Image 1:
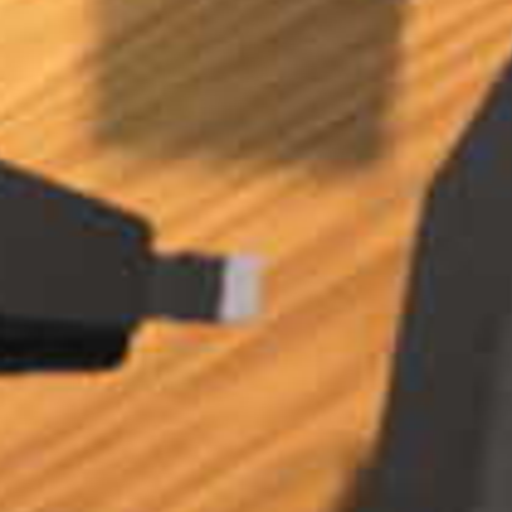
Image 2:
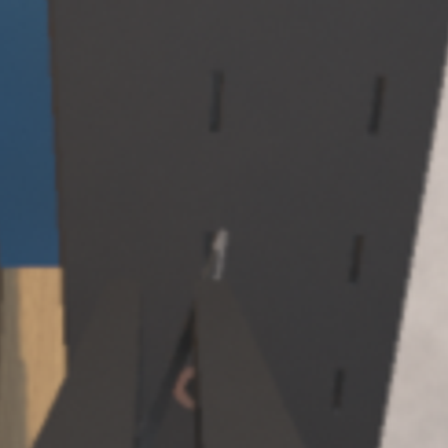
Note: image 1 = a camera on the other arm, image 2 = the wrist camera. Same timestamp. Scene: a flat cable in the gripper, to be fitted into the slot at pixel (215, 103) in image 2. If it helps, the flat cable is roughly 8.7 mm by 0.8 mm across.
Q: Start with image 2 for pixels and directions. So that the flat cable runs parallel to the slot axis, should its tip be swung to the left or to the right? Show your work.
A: Tip at [220, 256]
30 mm back along its center line: [153, 418]
If it were straight, that would be at [231, 405]
The difference has a component of 79.2 px to the left
At about 9.25 px/mm, that's 79.2 / 9.25 = 8.6 mm
Its back end leans asin(8.6 / 30) = 17° that way, so its tip points to the right
Answer: left
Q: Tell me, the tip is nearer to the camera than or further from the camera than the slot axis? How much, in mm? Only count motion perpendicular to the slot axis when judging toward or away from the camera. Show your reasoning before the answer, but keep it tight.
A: Image 2: tip at [220, 256], slot at [215, 103]
Image 1: tip at [258, 288], slot at [453, 235]
Let g be the gap along the axis, d the offset away from image 2's camera, and s the offset to the right in image 2
s ≈ -1.1 mm
In image 2 it looks 20.2 mm out along the axis: 0.39 g + 0.92 d + 0.01 s = 20.2
In image 1 it looks 19.8 mm out along the axis: 0.98 g - 0.11 d - 0.15 s = 19.8
Solving: g = 21.5 mm, d = 12.9 mm
Answer: further, 12.9 mm
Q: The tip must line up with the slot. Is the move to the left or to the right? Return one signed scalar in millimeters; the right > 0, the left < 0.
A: 1.1
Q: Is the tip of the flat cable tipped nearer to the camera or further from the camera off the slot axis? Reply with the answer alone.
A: nearer
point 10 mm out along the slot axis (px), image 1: [371, 216]
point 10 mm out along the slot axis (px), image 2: [218, 132]
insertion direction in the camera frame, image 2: [0.01, -0.51, 0.86]
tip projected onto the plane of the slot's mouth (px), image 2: [214, 182]
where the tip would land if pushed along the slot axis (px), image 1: [436, 330]
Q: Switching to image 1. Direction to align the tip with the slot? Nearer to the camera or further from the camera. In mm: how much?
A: further, 6.2 mm
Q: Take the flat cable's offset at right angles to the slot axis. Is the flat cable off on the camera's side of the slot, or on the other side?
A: the camera's side
